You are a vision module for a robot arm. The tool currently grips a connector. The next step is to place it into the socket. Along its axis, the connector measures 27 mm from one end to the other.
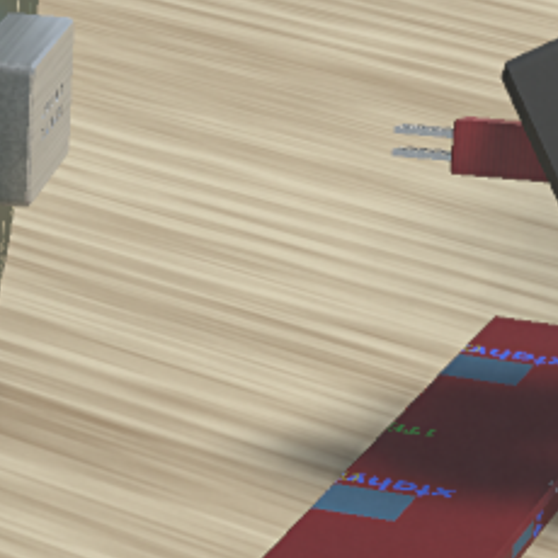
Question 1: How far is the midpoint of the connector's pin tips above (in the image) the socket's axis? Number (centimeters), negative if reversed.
0.02

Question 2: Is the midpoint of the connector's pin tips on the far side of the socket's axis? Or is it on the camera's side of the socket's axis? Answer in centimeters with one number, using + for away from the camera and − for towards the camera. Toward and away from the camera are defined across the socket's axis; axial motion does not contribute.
-0.33

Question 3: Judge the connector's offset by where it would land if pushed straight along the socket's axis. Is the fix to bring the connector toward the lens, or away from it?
Away from the lens, 3.3 mm.

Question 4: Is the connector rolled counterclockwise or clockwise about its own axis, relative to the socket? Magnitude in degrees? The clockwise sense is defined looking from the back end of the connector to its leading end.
13° clockwise

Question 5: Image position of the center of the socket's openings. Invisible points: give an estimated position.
(52, 111)

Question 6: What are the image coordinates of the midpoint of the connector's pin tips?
(397, 139)

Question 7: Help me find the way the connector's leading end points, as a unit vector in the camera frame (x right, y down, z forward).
[-0.98, -0.08, 0.16]

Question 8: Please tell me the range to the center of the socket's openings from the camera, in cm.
49.3 cm

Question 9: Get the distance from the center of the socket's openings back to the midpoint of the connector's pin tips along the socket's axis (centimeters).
3.98

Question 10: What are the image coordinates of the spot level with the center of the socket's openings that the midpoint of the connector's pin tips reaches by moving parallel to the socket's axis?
(47, 109)

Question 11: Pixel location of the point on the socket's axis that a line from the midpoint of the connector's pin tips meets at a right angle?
(400, 141)

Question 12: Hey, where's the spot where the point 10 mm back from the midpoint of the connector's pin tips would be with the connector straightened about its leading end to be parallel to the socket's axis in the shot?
(487, 147)

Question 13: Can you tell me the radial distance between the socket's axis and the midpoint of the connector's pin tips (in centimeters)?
0.33
